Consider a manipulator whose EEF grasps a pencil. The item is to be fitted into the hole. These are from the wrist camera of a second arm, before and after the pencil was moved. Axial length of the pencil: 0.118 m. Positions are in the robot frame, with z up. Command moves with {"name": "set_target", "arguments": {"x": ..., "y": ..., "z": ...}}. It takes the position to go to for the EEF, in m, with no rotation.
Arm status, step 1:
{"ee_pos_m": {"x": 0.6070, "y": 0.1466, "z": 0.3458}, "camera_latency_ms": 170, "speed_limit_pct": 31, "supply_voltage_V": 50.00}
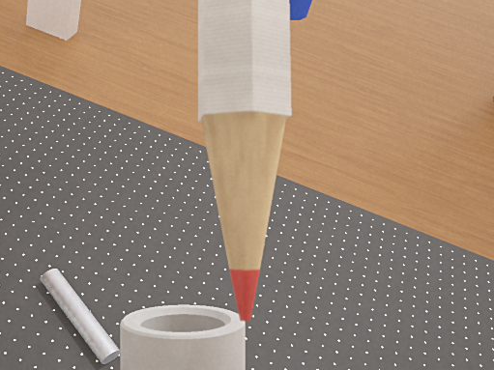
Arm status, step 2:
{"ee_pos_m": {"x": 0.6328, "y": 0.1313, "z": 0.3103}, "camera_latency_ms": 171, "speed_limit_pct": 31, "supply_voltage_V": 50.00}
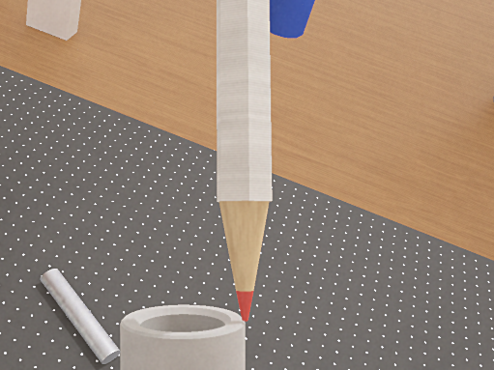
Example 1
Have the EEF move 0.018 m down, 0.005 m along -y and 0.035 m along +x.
{"name": "set_target", "arguments": {"x": 0.6678, "y": 0.1263, "z": 0.2923}}
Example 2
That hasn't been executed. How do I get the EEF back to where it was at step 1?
{"name": "set_target", "arguments": {"x": 0.6070, "y": 0.1466, "z": 0.3458}}
